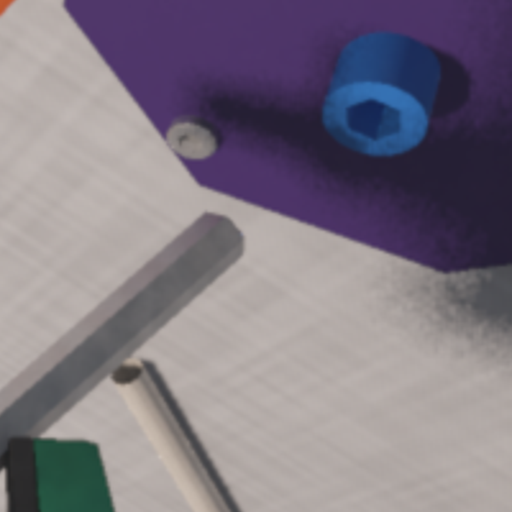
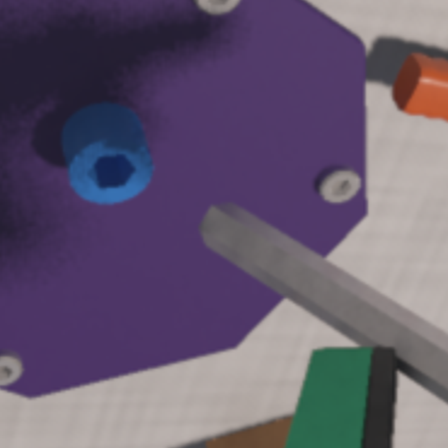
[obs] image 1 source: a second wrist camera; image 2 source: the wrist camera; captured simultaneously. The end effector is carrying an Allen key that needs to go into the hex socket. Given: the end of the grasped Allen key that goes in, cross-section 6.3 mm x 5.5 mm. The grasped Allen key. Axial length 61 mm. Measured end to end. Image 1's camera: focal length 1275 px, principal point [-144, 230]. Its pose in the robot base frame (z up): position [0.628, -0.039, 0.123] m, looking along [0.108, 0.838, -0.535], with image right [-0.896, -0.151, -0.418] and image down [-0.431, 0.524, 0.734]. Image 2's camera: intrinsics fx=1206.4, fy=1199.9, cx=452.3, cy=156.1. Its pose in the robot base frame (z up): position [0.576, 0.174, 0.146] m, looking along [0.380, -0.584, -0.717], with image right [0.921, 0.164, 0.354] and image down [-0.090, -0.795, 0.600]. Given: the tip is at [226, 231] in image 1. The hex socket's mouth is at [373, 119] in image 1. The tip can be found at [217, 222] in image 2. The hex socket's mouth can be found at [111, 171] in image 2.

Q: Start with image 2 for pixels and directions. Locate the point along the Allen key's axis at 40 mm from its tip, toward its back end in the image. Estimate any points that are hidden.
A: [438, 362]

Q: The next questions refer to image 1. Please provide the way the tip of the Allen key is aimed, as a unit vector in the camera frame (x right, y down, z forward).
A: [0.76, -0.60, 0.27]

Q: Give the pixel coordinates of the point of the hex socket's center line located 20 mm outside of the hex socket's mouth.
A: [335, 249]

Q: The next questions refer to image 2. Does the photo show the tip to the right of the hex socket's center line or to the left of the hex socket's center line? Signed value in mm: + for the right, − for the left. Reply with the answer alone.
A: 11

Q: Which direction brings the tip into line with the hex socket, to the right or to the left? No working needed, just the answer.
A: Left

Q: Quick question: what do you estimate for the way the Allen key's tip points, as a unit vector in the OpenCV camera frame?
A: [-0.71, -0.34, 0.61]

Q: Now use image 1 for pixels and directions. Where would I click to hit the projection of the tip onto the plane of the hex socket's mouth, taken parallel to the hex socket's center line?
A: [269, 111]

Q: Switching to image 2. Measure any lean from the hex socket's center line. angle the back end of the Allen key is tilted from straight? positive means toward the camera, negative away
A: +6.8°

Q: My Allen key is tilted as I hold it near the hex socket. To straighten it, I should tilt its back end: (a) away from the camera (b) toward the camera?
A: a

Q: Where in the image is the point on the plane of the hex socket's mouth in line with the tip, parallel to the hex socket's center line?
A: [187, 133]

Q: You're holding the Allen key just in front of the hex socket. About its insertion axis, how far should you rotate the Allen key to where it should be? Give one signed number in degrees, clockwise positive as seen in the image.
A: -11.7°

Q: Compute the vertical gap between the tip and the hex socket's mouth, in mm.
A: 19 mm

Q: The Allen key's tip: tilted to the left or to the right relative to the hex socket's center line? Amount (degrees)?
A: Left, 25.3 deg

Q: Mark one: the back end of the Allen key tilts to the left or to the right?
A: right

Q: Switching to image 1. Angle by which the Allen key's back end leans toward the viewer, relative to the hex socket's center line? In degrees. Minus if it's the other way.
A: -6.7
